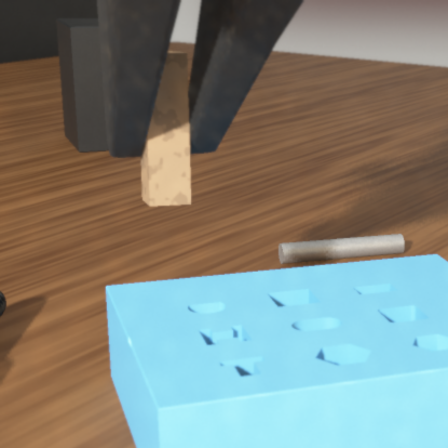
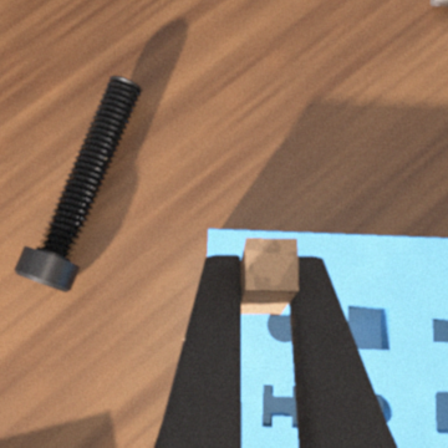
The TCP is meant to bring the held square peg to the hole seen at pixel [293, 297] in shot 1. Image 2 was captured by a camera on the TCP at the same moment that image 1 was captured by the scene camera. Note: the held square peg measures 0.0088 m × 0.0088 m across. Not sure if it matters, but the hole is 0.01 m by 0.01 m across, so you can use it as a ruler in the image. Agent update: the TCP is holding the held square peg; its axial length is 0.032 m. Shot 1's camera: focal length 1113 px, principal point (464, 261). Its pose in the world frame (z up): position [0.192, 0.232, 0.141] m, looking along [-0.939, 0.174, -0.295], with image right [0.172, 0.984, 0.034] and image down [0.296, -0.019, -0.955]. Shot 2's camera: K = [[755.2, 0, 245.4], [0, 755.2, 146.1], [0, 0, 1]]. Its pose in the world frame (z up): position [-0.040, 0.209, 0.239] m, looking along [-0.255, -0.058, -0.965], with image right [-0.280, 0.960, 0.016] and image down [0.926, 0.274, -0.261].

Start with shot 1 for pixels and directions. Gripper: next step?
Swing the held square peg's back end 5° to the near side, pivoting on its tip. Move the held square peg 27.3 mm right. Then slide it straight in.
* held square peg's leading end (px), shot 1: (166, 201)
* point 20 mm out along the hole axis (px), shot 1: (292, 213)
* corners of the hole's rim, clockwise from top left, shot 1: (266, 293), (308, 288), (321, 302), (278, 307)
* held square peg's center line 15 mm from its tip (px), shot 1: (164, 133)
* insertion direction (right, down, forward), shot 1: [-0.03, 0.95, 0.29]
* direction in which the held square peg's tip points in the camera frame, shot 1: [-0.03, 0.98, 0.22]
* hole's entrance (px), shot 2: (368, 327)
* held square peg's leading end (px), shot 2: (259, 292)
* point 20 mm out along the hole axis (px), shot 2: (385, 324)
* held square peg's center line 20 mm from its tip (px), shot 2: (266, 276)
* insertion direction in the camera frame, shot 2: [-0.02, 0.26, 0.97]
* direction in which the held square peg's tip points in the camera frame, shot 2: [-0.05, 0.33, 0.94]
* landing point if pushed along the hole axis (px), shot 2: (256, 300)
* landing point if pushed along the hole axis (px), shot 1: (171, 302)
